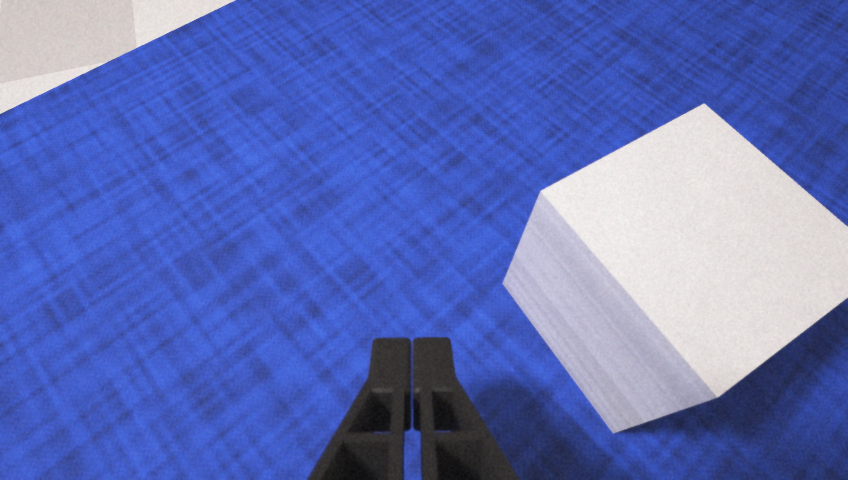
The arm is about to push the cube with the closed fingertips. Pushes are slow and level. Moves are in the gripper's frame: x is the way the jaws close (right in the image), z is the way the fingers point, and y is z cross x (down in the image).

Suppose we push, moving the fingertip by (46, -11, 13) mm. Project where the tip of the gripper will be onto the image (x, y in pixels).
(617, 276)

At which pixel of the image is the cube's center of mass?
(656, 275)

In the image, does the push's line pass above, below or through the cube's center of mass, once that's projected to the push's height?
Through it

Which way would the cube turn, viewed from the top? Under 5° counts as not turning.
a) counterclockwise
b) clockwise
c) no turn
c
